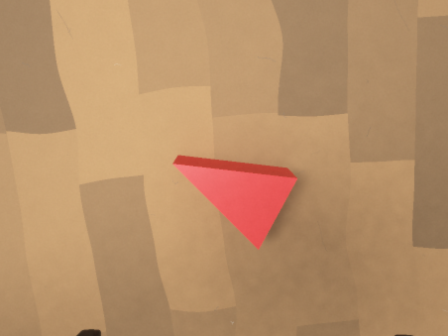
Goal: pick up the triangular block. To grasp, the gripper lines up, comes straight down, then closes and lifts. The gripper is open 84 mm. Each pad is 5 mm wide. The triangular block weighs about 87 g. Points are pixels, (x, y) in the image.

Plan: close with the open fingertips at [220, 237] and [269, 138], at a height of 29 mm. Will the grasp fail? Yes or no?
No
